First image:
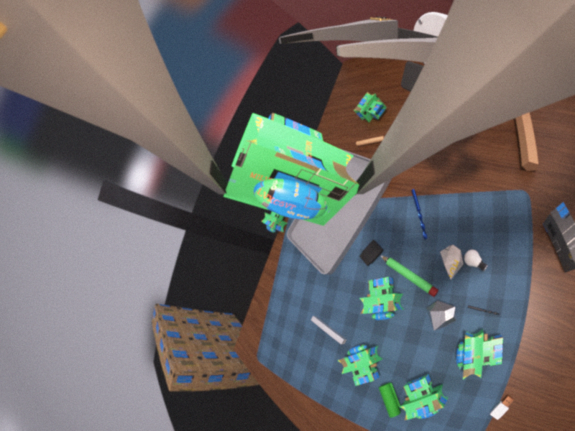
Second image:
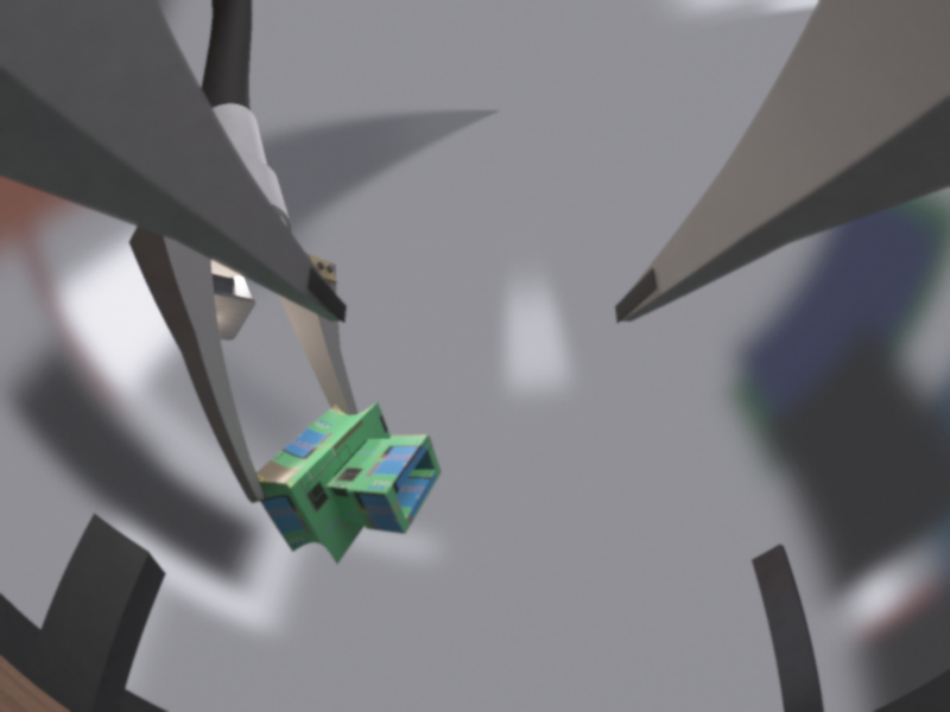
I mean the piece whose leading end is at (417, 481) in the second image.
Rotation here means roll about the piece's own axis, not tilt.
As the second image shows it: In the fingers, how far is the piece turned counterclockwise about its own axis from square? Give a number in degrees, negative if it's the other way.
25
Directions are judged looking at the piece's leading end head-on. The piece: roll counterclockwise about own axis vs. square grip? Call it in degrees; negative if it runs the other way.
25
